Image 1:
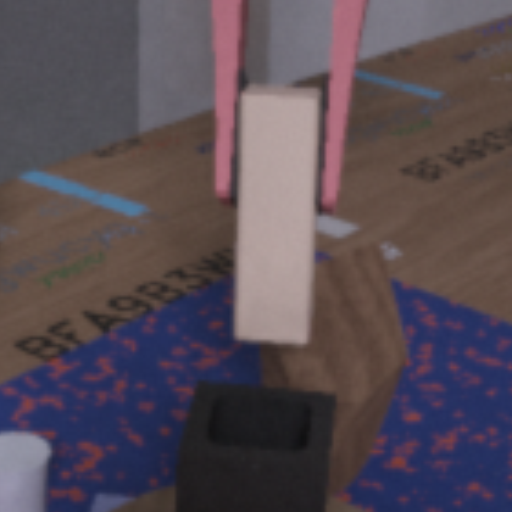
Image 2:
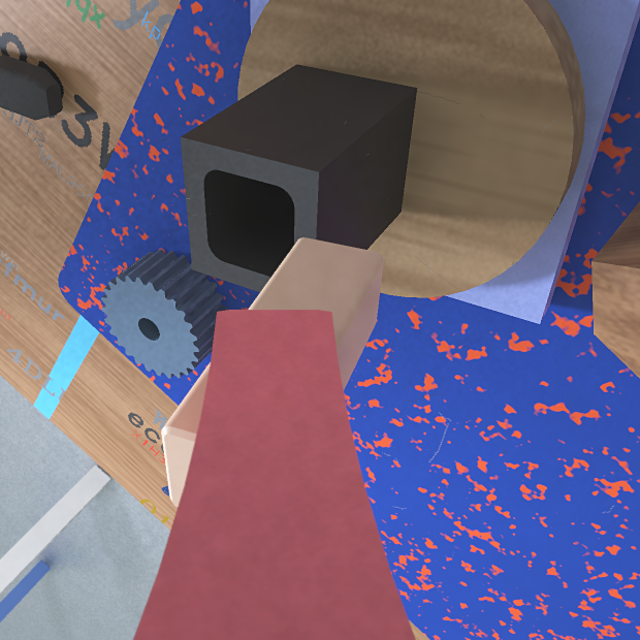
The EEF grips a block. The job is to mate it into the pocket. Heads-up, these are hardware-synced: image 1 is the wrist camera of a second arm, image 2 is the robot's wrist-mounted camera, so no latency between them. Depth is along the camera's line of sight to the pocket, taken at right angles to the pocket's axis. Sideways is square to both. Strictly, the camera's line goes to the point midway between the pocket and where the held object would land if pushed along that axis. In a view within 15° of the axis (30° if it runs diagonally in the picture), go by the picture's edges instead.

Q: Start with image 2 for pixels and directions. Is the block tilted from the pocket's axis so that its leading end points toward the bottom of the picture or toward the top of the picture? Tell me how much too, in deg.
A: Up, 6°
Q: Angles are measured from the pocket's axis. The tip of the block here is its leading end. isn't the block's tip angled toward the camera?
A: no
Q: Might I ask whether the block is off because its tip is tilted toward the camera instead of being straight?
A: No
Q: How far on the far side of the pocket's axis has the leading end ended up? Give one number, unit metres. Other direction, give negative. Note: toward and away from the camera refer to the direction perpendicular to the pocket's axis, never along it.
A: -0.014
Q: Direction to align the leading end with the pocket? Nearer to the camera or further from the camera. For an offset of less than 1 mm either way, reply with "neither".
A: Further
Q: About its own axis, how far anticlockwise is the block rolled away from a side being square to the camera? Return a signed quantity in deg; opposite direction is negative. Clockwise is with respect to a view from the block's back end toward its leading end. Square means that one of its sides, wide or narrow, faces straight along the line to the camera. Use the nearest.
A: 22
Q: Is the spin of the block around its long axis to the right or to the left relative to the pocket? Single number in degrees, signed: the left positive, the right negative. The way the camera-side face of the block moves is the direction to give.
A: 0
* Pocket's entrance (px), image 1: [260, 422]
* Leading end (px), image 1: [273, 332]
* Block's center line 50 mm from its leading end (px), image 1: [281, 95]
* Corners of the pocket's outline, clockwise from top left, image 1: [216, 392], [313, 402], [307, 453], [203, 443]
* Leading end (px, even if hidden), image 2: [338, 281]
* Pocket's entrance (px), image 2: [248, 226]
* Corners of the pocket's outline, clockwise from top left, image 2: [202, 165], [295, 190], [293, 284], [208, 257]
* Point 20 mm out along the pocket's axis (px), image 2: [189, 276]
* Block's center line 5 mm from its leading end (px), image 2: [329, 296]
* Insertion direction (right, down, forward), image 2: [0.50, -0.59, 0.64]
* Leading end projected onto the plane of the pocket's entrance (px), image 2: [358, 259]
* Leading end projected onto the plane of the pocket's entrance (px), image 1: [271, 367]
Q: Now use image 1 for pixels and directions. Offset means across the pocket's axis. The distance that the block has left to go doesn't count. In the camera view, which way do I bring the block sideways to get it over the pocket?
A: To the left
